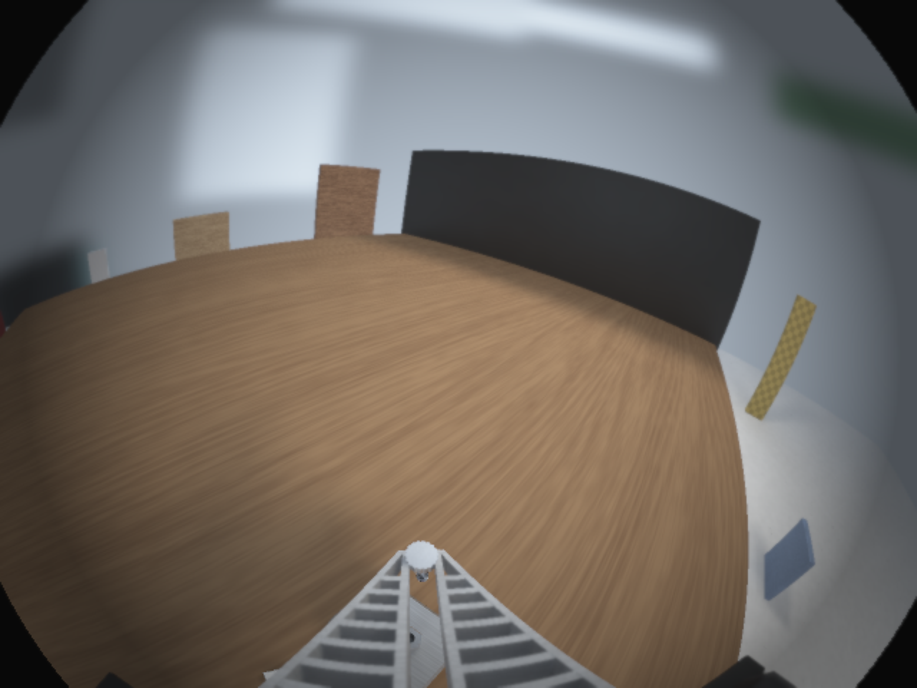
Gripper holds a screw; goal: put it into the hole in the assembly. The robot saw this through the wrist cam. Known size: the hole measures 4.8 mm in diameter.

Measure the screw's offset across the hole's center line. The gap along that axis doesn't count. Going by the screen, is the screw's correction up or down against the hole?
The correction is down on the screen.

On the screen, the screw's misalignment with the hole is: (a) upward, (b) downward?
(a) upward

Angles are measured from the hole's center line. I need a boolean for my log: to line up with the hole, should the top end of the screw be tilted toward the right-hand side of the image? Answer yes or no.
yes

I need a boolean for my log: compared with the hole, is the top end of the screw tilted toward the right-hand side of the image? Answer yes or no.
no

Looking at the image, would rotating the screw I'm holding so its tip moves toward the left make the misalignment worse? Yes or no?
No

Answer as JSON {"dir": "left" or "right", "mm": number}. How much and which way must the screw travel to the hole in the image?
{"dir": "left", "mm": 2.3}
